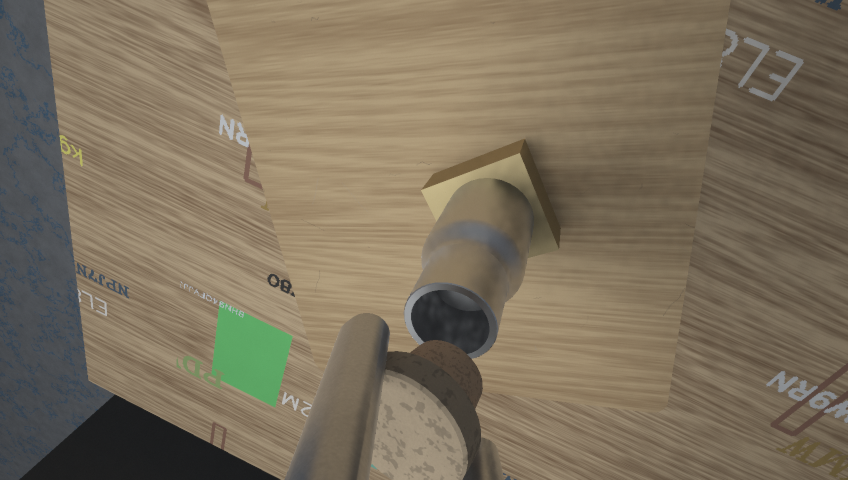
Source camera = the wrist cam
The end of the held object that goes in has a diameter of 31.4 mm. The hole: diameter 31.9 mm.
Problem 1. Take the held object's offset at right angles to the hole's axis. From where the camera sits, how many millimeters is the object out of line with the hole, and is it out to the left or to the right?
5.4 mm, to the right
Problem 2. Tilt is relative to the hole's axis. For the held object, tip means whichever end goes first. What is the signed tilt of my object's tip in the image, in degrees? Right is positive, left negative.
13.9°
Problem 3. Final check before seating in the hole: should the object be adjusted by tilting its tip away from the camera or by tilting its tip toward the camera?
It should be adjusted by tilting its tip 2.4° toward the camera.
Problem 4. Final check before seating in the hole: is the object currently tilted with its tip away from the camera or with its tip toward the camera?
It is tilted with its tip 2.4° away from the camera.
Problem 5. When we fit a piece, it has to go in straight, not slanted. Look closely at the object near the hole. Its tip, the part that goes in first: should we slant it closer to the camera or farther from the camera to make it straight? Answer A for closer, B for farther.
A
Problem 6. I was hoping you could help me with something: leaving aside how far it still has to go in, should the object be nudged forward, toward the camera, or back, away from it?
forward
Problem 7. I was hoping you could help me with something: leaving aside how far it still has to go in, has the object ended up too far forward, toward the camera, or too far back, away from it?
back
